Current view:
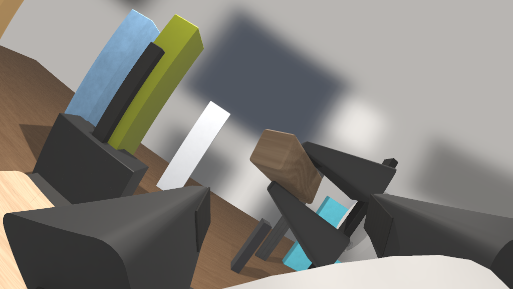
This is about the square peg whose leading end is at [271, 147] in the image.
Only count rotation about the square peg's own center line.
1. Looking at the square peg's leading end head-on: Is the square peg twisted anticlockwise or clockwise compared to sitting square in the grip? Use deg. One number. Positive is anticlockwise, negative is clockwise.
15
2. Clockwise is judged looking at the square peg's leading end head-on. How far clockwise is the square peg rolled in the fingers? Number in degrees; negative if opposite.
-15
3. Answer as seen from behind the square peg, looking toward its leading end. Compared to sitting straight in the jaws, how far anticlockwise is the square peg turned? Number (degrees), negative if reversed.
-15
